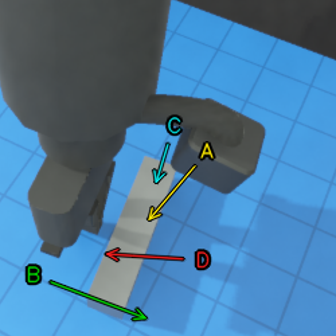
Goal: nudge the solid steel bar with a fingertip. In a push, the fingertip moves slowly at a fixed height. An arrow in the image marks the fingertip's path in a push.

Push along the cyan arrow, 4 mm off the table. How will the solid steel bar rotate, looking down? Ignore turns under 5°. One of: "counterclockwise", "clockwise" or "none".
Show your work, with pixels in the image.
The push goes from (168, 144) to (156, 182).
In the image, it goes mostly down.
The center of mass is at (133, 234). Projected to the push's height, it's at (133, 239).
The push's line passes through the center of mass.
Pushing down, through the center of mass, slides it with almost no turn.
Answer: none
